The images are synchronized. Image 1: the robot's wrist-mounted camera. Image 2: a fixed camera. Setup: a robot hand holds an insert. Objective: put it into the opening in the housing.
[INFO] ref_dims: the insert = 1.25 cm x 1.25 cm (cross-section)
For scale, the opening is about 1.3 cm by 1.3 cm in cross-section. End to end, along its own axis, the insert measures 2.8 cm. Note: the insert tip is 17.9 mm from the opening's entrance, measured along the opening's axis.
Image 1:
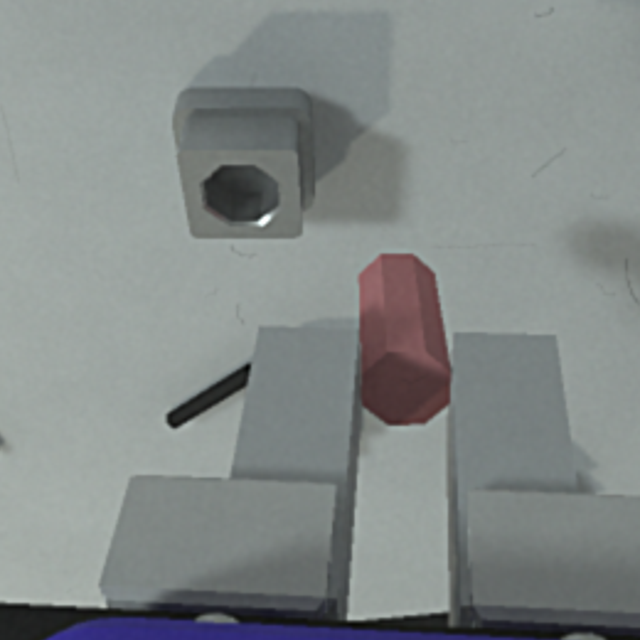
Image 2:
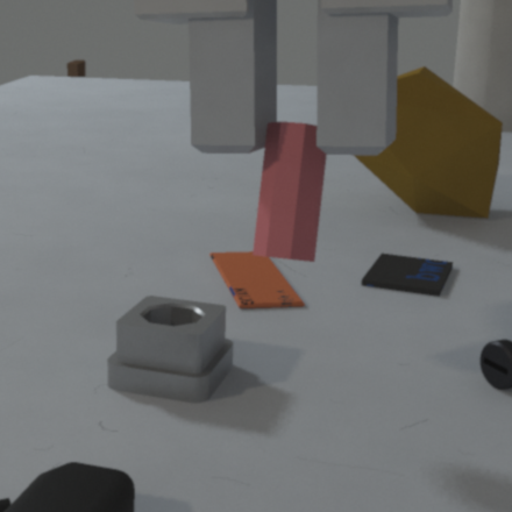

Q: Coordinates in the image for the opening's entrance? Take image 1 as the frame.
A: [241, 196]

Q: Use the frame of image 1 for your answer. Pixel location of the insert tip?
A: [396, 287]

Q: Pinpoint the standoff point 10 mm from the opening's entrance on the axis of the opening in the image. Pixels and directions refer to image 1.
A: [237, 235]

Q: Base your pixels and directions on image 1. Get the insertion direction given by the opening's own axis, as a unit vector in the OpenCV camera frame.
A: [0.00, -0.72, 0.70]

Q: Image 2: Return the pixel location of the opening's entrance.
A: [172, 314]

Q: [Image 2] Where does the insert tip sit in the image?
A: [283, 258]

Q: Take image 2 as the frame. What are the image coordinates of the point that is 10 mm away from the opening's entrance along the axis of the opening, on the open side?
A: [173, 273]

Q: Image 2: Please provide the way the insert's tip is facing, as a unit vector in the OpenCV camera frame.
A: [-0.11, 0.99, 0.00]

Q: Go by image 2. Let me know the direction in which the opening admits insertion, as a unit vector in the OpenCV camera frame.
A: [-0.03, 0.96, 0.27]

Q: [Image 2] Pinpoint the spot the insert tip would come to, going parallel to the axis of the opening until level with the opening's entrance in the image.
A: [279, 336]

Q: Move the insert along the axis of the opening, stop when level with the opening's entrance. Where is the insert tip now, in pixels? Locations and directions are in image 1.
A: [392, 214]

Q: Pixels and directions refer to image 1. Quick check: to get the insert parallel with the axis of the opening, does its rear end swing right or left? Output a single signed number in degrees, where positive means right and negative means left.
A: 1

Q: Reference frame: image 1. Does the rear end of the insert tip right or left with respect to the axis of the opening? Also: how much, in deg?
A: 1° left

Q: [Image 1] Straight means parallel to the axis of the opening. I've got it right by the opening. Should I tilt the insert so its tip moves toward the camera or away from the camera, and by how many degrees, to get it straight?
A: Tip toward the camera, 17°

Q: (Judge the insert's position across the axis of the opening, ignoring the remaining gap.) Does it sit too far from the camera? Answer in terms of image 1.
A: Yes.

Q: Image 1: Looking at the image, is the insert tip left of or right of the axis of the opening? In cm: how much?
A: 2.68 cm right

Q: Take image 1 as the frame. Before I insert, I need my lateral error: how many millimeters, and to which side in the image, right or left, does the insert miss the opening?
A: 26.8 mm, right
